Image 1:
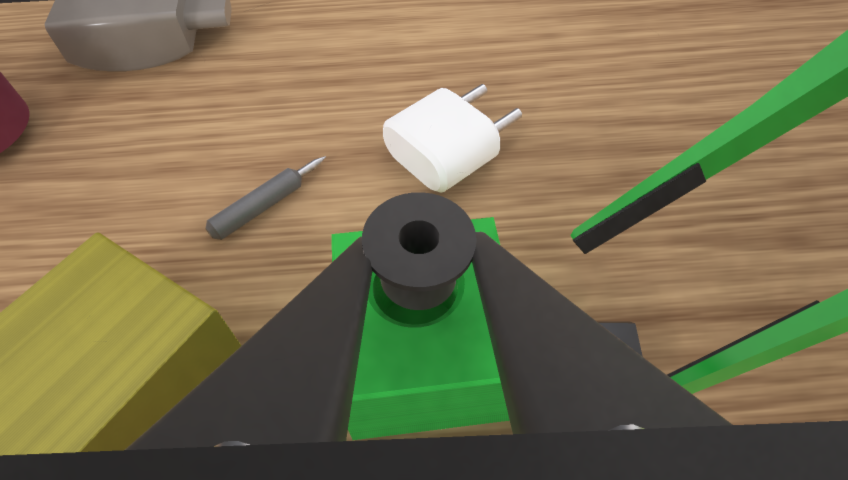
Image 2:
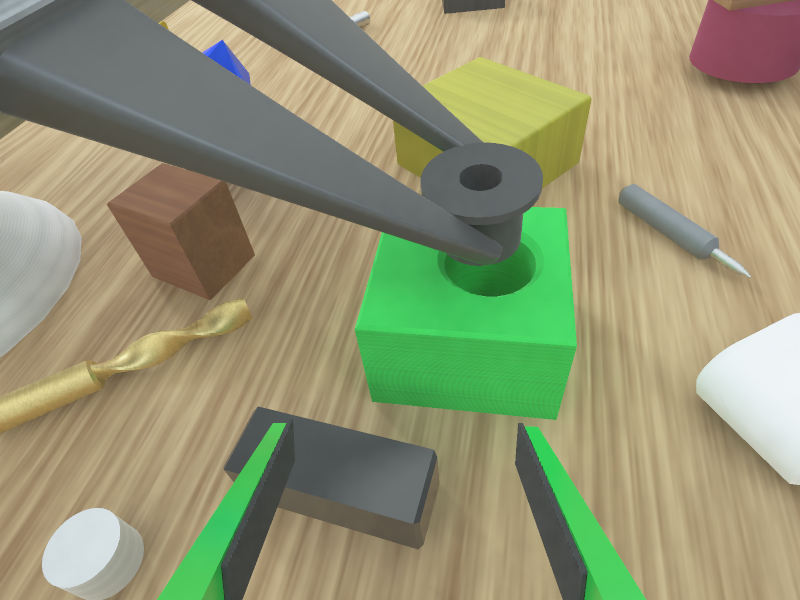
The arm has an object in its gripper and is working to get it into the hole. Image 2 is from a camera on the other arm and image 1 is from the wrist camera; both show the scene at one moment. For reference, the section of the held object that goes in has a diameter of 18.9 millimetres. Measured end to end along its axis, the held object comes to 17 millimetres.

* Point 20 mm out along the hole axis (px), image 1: (412, 238)
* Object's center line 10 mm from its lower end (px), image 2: (480, 203)
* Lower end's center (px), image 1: (418, 275)
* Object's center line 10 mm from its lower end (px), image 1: (418, 254)
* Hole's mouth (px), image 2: (490, 258)
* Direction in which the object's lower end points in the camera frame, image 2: [0.11, 0.64, 0.76]
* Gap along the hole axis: 7 mm
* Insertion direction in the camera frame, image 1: [0.02, 0.57, 0.82]
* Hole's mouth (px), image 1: (415, 282)
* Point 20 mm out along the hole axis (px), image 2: (493, 191)
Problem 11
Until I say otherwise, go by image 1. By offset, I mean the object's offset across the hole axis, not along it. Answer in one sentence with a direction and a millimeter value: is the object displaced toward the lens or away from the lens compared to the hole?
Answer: It is displaced 3 mm toward the lens.
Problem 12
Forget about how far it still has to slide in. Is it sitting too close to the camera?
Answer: Yes
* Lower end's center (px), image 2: (480, 236)
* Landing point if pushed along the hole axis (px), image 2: (479, 259)
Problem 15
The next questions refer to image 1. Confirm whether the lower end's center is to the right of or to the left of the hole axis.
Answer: Right
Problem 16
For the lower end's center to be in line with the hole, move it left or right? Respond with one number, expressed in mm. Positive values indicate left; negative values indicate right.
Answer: +1
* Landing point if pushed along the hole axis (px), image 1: (419, 290)
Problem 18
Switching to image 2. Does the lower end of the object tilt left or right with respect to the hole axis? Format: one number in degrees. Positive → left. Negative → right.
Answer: -1
